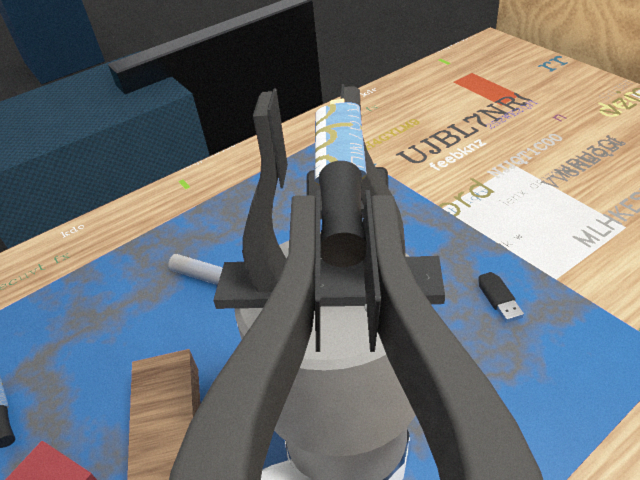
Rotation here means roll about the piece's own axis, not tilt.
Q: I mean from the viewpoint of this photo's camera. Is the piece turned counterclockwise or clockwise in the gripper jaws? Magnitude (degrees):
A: 11 degrees counterclockwise
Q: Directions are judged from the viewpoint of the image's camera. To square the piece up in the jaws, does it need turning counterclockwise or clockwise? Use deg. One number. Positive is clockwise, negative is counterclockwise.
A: 11
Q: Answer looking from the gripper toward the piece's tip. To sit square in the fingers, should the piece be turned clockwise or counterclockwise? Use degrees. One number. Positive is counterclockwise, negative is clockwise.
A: -11
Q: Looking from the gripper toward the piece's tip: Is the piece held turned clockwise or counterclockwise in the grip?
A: Counterclockwise
